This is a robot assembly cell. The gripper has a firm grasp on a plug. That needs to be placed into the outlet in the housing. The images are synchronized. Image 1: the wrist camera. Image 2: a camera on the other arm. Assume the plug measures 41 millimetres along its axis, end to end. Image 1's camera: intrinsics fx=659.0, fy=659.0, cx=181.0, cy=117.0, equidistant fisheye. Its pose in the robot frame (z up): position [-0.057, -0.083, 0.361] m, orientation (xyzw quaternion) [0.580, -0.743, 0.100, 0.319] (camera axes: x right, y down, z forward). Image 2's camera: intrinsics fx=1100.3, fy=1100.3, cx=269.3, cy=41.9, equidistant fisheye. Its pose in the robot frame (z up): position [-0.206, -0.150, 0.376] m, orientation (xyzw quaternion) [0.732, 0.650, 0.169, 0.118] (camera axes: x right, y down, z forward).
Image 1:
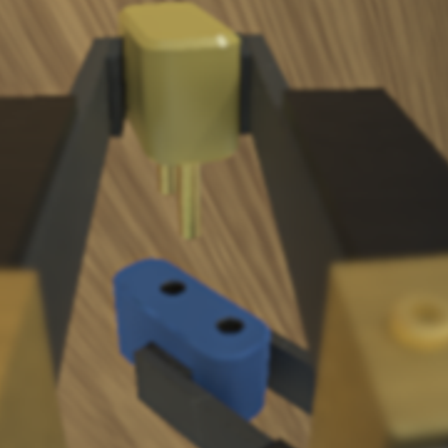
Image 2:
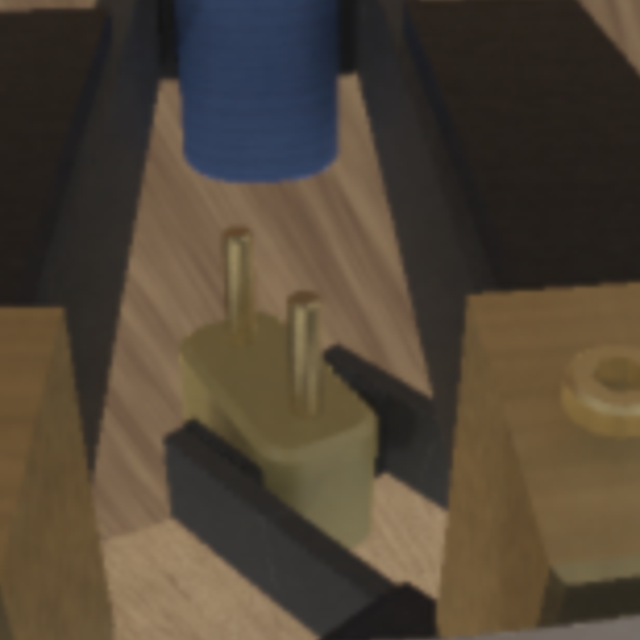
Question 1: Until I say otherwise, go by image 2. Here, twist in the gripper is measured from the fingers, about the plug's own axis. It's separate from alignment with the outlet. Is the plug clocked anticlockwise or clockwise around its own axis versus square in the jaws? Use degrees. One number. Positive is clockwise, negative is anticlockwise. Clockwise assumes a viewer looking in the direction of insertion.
-14
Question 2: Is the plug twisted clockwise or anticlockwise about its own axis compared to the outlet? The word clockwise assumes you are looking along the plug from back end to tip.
clockwise
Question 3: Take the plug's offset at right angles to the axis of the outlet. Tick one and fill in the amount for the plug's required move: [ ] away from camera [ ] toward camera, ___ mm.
Toward camera, 4.5 mm
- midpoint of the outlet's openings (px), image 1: (200, 306)
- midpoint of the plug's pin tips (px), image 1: (178, 212)
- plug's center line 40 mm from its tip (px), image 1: (173, 23)
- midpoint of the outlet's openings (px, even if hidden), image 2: (249, 114)
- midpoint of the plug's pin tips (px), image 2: (269, 262)
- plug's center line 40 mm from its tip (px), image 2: (275, 488)
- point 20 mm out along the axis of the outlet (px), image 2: (254, 260)
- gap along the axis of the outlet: 23.0 mm
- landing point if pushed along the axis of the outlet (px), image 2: (264, 99)
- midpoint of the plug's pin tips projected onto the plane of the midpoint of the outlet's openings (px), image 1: (180, 300)
